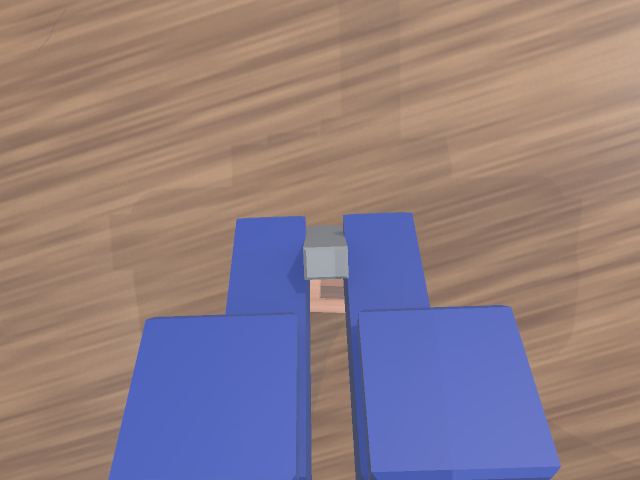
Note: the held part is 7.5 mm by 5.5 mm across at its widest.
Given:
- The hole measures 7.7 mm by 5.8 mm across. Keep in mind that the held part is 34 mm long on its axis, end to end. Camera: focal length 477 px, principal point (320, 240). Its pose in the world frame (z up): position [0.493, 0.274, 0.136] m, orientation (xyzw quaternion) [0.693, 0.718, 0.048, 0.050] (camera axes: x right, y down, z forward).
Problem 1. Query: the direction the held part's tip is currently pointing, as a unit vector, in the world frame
[0.00, 0.00, -1.00]

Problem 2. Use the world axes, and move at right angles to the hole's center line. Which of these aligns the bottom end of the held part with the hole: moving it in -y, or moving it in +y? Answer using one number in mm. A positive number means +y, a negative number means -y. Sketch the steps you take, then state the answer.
Move right ≈ 2.8 mm, along [-0.03, 1.00, 0.00]
Move down in the image ≈ 13.0 mm, along [1.00, 0.03, 0.00]
y: 2.8 × 1.0 + 13.0 × 0.03 = 3.2 mm
Answer: 3.2

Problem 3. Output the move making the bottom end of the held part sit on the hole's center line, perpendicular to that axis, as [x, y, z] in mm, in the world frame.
[12.9, 3.3, 0.0]

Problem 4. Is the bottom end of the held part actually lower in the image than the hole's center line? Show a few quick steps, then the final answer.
Tip at (324, 236), hole at (336, 287)
Gap along the axis ≈ 2.2 mm
Pushed straight in, it lands at (324, 235)
Its miss has a component of 52.1 px up in the image
Scale that way ≈ 4.02 px/mm
Offset = 52.1 / 4.02 = 13.0 mm
Answer: No

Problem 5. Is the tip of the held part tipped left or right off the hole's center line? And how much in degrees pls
0 degrees

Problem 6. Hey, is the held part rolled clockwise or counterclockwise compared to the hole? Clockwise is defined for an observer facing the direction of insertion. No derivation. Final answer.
Counterclockwise

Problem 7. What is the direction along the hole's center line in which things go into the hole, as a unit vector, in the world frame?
[0.00, 0.00, -1.00]

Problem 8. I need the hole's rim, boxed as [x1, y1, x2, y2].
[320, 275, 352, 299]

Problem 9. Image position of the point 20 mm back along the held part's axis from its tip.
(325, 249)

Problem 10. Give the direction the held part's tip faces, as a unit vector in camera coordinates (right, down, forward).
[0.01, -0.14, 0.99]

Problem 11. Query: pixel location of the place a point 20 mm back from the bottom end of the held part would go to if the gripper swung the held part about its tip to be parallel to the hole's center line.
(325, 249)

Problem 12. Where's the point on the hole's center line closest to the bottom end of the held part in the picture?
(336, 289)
